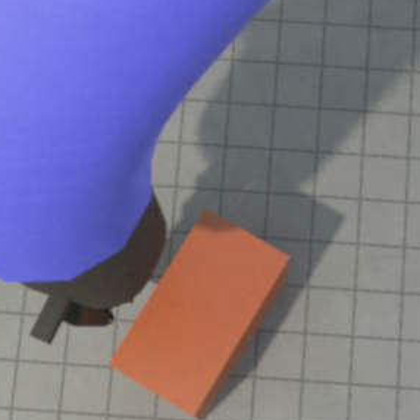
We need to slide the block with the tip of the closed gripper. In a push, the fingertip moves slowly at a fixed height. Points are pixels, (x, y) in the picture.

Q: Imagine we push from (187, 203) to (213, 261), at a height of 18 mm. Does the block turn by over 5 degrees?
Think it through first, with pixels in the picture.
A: In the picture, it goes mostly down.
The center of mass is at (203, 319).
The push's line passes right of the center of mass.
Pushing down, right of the center of mass, turns it clockwise.
Answer: Yes
